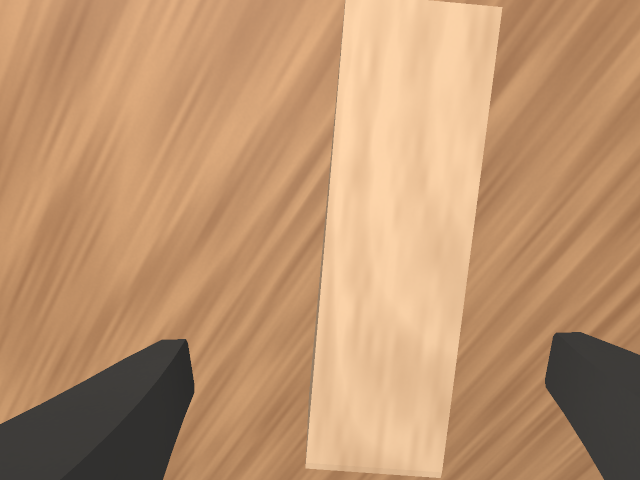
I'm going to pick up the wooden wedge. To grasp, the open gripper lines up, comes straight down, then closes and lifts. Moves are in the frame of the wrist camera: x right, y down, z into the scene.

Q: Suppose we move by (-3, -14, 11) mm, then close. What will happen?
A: It's held firmly, and lifts cleanly.
